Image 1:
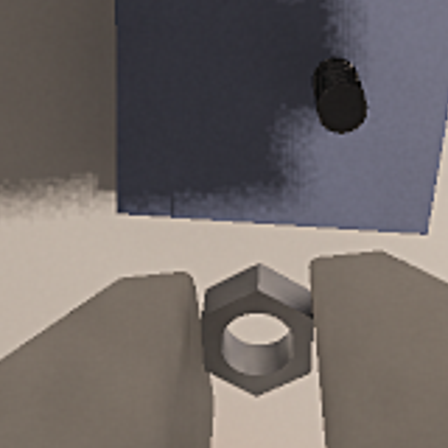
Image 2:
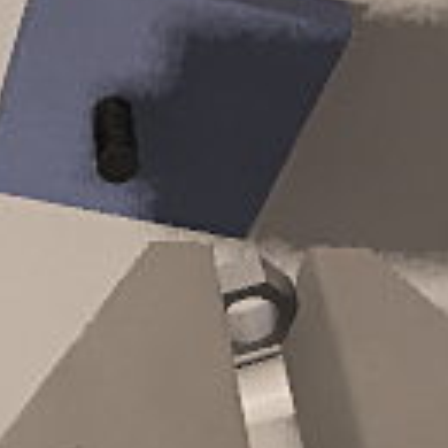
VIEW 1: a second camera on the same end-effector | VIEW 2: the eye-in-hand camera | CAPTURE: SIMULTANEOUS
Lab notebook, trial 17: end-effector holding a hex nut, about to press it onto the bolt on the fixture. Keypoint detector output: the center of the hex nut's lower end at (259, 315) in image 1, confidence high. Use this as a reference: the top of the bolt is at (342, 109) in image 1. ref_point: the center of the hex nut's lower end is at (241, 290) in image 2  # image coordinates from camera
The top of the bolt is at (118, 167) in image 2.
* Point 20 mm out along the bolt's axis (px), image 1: (356, 169)
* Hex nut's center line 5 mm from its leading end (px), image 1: (257, 344)
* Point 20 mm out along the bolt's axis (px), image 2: (129, 266)
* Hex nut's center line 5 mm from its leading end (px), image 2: (249, 320)
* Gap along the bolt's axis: 33 mm
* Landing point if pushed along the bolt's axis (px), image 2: (206, 119)
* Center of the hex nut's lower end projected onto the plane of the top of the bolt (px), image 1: (259, 187)
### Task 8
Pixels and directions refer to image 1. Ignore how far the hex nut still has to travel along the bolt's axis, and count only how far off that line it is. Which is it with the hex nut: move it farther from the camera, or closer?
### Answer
Move it closer to the camera, 8 mm.
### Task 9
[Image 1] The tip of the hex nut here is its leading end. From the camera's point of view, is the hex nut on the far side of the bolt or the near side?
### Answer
The far side
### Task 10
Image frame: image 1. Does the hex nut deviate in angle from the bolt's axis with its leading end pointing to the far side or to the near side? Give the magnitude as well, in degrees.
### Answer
Near side, 3°
